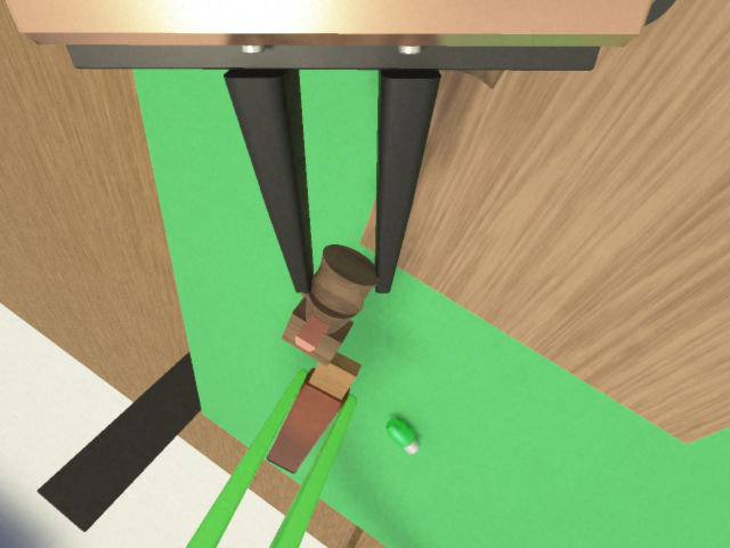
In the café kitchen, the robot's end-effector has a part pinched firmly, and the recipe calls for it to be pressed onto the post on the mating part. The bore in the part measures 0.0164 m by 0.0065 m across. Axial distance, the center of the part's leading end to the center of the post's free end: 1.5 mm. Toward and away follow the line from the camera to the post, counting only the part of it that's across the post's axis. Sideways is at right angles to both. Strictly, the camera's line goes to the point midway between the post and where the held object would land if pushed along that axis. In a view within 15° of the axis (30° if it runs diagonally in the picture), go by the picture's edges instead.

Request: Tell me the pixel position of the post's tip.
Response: (341, 361)

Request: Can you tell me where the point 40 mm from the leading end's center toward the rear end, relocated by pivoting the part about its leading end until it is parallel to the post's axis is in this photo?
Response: (338, 281)

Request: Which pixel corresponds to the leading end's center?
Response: (310, 342)

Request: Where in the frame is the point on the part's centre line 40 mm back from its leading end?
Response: (342, 282)

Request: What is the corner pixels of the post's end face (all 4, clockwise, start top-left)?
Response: (327, 346), (361, 364), (356, 377), (320, 358)

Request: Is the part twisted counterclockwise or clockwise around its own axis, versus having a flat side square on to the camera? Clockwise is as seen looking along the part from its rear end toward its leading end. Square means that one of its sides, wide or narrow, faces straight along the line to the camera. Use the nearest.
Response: clockwise

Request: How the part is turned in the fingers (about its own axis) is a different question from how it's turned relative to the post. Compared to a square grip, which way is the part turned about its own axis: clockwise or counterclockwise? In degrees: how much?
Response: clockwise, 23.2 deg

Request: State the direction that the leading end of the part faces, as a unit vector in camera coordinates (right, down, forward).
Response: [-0.36, 0.62, 0.70]

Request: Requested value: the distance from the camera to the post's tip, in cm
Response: 17.4 cm

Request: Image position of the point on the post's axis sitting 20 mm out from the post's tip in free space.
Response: (356, 335)

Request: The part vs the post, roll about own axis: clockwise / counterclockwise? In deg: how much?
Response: clockwise, 2.9 deg

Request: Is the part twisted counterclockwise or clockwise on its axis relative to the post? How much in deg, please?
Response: clockwise, 2.9 deg

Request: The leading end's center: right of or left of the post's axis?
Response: left

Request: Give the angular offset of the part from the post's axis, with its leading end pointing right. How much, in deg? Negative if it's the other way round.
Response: -2.1

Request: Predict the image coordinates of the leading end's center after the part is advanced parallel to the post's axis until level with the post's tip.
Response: (309, 344)
